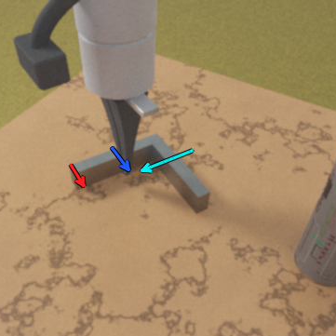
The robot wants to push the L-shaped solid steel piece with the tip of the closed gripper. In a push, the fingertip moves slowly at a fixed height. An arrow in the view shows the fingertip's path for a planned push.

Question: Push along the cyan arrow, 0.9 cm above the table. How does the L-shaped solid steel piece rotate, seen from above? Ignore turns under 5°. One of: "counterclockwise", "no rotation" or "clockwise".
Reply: no rotation
